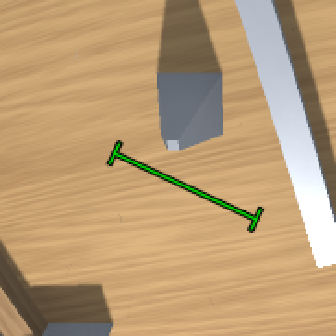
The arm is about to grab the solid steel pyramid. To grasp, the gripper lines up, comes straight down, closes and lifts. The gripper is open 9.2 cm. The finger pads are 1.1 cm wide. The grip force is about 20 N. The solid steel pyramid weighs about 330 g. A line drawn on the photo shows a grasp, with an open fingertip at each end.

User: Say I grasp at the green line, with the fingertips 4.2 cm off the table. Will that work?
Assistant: No.
